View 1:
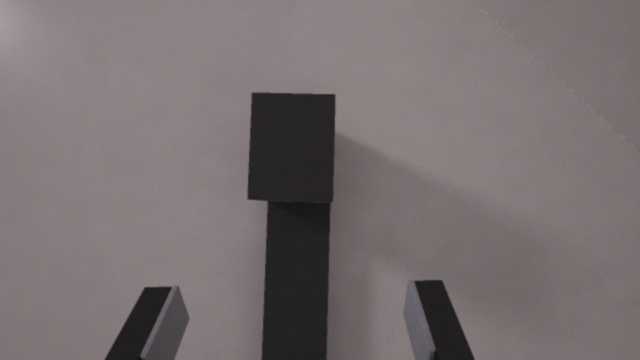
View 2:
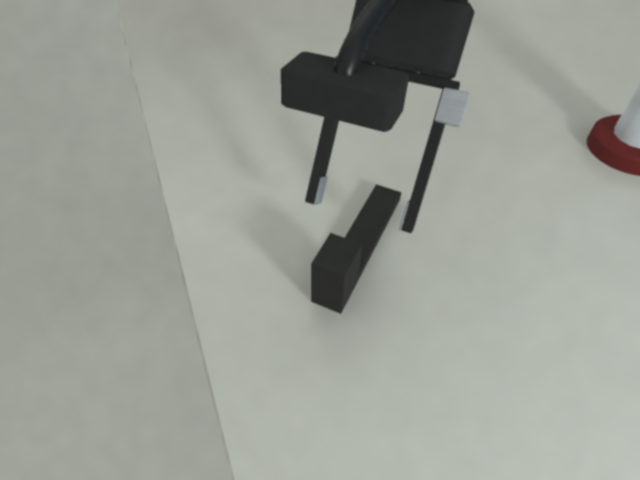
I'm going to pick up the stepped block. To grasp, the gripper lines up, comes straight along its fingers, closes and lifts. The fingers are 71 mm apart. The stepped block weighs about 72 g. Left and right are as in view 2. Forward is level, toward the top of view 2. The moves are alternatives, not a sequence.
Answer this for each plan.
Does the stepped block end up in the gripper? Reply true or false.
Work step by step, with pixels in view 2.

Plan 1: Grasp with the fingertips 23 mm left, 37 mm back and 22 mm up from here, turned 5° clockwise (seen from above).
Open fingertips: [290, 215] and [376, 248]
Their height above the table: 67 mm
Way in: clear.
Between the pads: nothing. They close 14 mm short of it.
Answer: false

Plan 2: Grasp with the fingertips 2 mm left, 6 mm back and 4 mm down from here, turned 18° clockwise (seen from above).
Open fingertips: [323, 205] and [391, 246]
Their height above the table: 41 mm
Way in: clear.
Between the pads: nothing. They close 25 mm short of it.
Answer: false

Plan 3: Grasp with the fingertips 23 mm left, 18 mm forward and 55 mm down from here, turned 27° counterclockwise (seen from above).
Open fingertips: [290, 245] and [365, 241]
Their height above the table: -10 mm
Way in: a finger hits the stepped block at [364, 209].
Answer: false
